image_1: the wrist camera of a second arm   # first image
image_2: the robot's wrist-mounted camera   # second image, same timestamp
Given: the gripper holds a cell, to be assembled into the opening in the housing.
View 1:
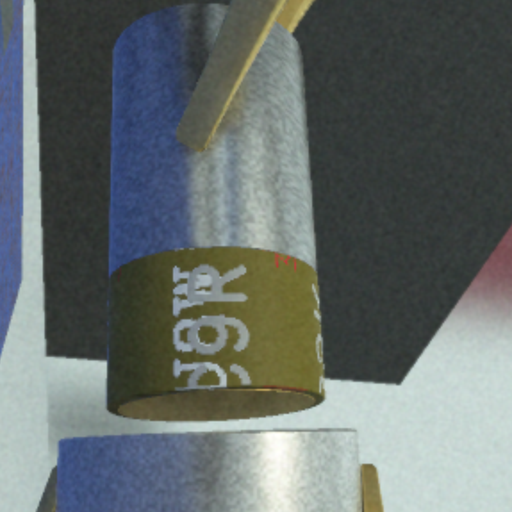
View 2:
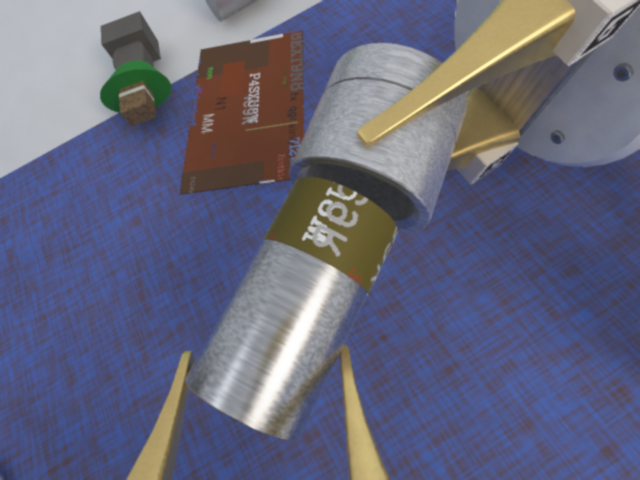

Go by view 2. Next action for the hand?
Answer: Swing the cell's rear end 6 degrees right, pivoting on its tip. Move the cell 2.2 mm right. Then guide it straight in.
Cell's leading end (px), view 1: (217, 407)
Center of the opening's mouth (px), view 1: (212, 434)
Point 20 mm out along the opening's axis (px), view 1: (211, 302)
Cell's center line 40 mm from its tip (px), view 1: (212, 169)
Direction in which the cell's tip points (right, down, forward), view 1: [0.06, 0.95, -0.31]
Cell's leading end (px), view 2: (345, 208)
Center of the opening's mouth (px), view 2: (357, 199)
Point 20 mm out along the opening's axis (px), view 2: (333, 261)
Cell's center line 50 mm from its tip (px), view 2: (262, 368)
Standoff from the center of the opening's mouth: 4.0 mm
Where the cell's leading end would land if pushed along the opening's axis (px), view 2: (350, 196)
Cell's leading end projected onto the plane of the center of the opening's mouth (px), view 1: (218, 434)
